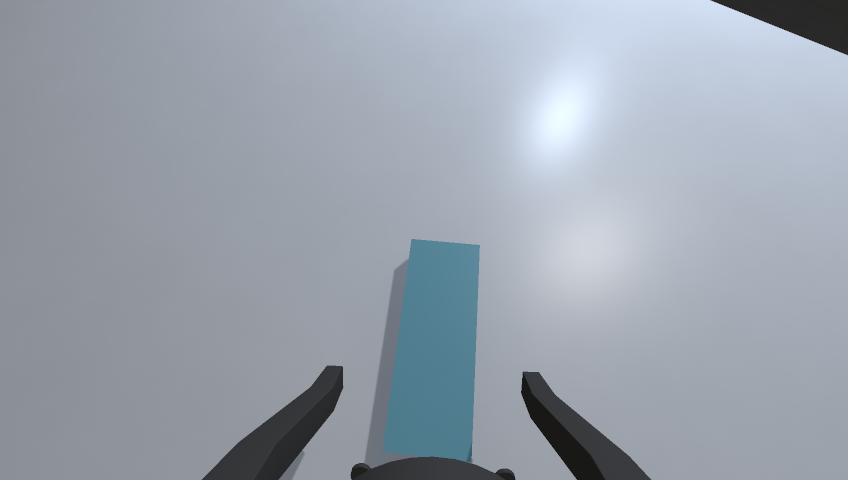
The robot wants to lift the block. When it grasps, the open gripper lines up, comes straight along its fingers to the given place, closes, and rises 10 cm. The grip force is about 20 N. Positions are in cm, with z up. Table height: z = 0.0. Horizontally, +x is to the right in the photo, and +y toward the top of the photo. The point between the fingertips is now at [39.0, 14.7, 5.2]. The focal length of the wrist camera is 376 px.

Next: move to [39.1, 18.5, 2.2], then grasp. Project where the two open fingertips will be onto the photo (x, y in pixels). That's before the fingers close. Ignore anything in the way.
[362, 315] and [503, 319]

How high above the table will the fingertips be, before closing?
2.2 cm

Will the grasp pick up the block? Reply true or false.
true
